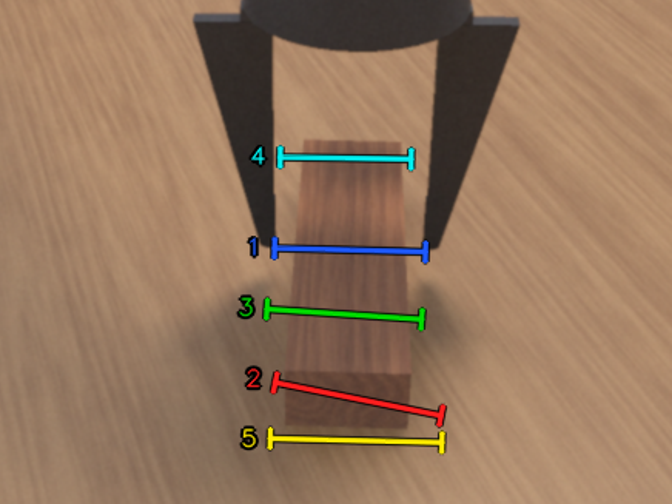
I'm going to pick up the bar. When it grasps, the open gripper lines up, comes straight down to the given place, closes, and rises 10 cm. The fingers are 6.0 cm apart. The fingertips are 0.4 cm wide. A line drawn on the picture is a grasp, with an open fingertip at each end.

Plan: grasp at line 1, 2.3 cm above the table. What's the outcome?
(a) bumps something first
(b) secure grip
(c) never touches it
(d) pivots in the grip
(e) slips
b
